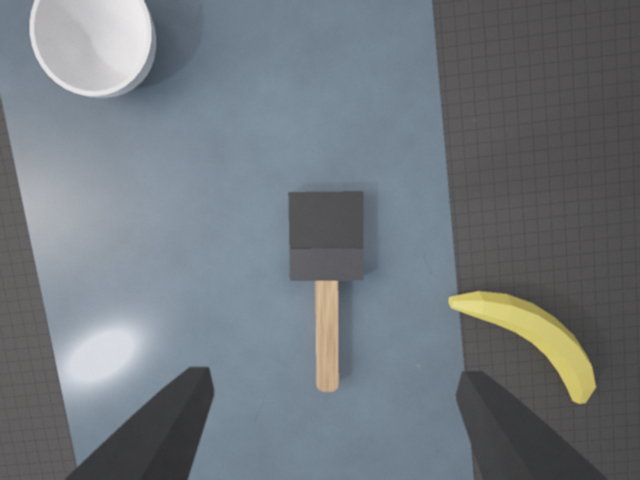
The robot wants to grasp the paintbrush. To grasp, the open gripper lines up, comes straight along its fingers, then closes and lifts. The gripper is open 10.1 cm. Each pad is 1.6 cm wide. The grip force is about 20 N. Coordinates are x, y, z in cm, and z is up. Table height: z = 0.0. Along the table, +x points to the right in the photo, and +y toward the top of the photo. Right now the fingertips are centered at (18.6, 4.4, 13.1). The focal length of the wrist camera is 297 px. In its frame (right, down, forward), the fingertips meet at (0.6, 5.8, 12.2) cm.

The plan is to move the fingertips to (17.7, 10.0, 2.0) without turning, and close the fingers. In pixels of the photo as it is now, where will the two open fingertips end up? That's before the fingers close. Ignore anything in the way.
(255, 230) and (386, 230)

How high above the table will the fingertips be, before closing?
2.0 cm

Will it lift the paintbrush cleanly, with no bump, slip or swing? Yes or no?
No

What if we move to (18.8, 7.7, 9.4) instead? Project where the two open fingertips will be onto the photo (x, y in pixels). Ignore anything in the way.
(241, 281) and (433, 283)

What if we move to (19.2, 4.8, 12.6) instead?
(231, 365) and (469, 369)
